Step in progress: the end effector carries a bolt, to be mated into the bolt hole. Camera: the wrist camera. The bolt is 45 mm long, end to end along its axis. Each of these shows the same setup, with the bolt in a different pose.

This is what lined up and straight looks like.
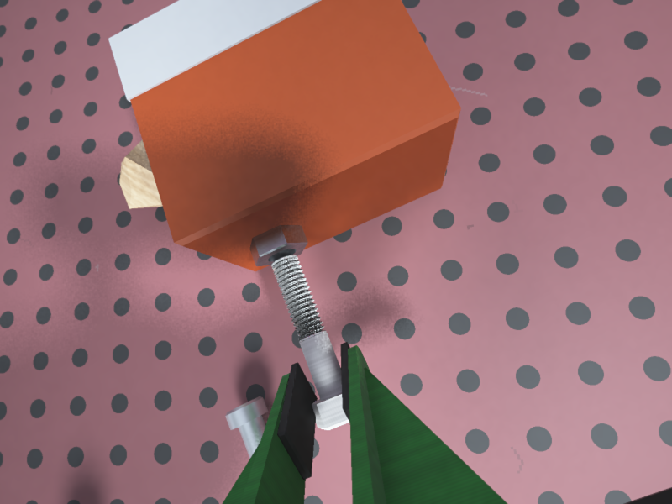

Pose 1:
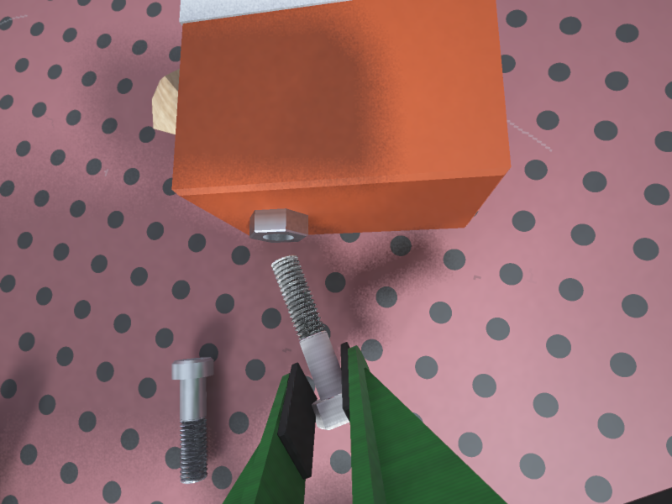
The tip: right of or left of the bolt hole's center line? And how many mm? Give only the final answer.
1.7 mm right
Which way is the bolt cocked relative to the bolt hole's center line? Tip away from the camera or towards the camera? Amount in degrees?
8 degrees away
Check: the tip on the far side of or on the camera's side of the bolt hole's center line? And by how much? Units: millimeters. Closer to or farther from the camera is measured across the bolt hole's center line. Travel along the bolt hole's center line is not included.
5.1 mm to the far side
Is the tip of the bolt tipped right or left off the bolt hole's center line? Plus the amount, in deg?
20 degrees left
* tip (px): (284, 260)
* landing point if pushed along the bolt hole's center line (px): (284, 241)
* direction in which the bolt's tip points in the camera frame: [-0.37, -0.90, 0.24]

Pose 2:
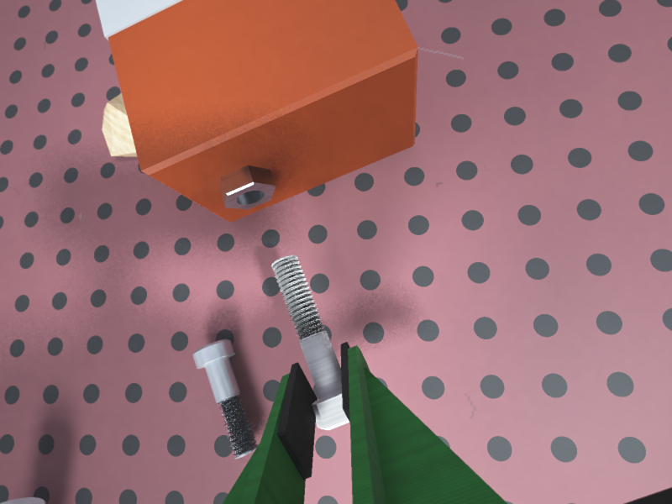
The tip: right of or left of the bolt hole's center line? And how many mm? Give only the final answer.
3.5 mm right
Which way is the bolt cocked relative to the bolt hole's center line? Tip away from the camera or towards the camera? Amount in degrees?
1 degree away
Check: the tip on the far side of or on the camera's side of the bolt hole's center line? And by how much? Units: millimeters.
0.3 mm to the far side
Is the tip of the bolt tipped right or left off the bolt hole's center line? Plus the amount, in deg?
2 degrees left
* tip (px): (284, 260)
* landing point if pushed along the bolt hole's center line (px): (262, 194)
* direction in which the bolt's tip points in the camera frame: [-0.37, -0.90, 0.24]
